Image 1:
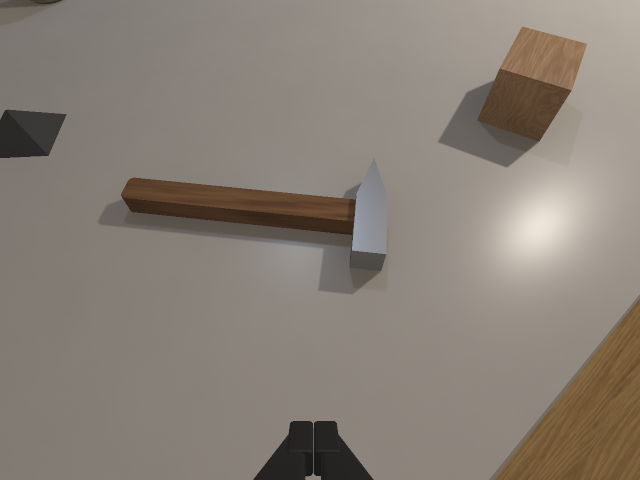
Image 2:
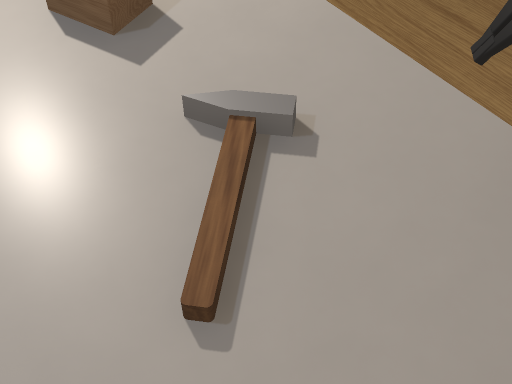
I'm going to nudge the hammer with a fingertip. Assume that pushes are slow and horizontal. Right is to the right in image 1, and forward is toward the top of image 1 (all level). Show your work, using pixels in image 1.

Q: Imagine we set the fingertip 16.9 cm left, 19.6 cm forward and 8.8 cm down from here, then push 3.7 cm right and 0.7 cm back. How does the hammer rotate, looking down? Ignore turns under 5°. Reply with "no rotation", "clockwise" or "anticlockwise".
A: Center of mass: (354, 218)
Path: (106, 177) to (150, 184)
Looking along the push, its line passes 0.1 cm right of the center of mass.
That leaves almost no lever to turn it.
Answer: no rotation
